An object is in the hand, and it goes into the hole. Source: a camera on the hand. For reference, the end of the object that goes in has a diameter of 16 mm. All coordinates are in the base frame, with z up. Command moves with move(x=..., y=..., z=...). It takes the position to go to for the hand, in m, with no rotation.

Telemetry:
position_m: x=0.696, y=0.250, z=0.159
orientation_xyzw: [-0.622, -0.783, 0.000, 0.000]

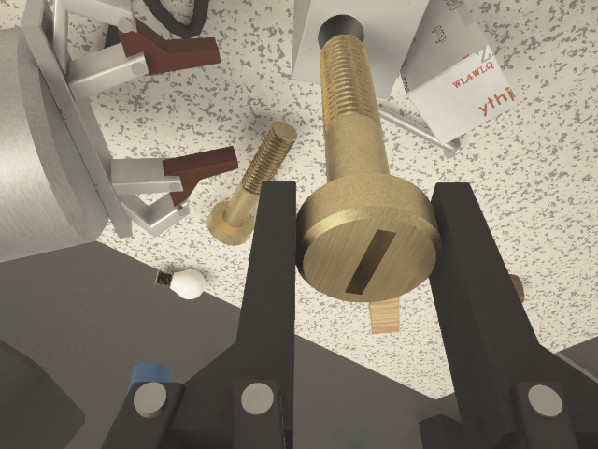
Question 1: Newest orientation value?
[-0.622, -0.783, 0.000, 0.000]

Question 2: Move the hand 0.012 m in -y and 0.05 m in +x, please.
move(x=0.746, y=0.238, z=0.159)

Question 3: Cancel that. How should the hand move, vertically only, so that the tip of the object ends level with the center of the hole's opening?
move(x=0.696, y=0.250, z=0.146)
